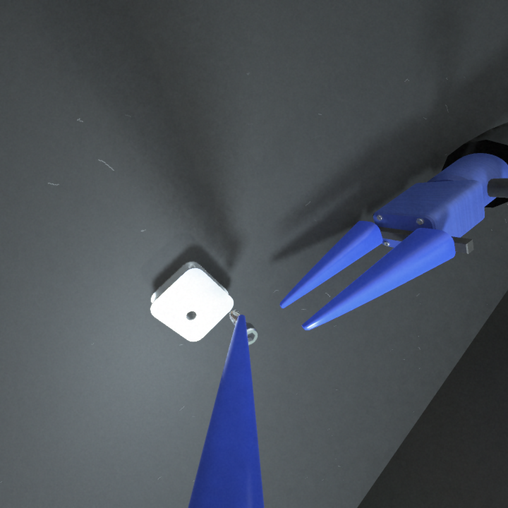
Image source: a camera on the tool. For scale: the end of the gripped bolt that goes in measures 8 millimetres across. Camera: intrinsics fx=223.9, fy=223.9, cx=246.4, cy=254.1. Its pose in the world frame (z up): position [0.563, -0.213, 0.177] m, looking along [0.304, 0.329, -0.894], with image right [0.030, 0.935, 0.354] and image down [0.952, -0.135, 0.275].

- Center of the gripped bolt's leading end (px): (233, 314)
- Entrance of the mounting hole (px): (191, 315)
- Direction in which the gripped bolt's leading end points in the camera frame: [-0.41, -0.28, 0.87]
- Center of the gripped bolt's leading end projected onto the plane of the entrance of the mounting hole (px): (227, 303)
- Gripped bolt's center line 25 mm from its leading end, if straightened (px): (245, 333)
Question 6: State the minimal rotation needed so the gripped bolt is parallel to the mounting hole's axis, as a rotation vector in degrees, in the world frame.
[3, -1, 0]
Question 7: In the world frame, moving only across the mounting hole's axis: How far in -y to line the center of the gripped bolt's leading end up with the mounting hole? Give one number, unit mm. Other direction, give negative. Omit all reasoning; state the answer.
29.9
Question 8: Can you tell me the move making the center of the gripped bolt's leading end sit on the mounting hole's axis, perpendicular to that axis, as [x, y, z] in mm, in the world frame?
[3.5, -29.9, 0.0]
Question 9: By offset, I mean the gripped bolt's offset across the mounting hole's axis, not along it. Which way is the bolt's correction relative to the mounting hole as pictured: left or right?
Left
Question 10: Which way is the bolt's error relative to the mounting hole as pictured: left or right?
Right
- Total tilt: 4 deg
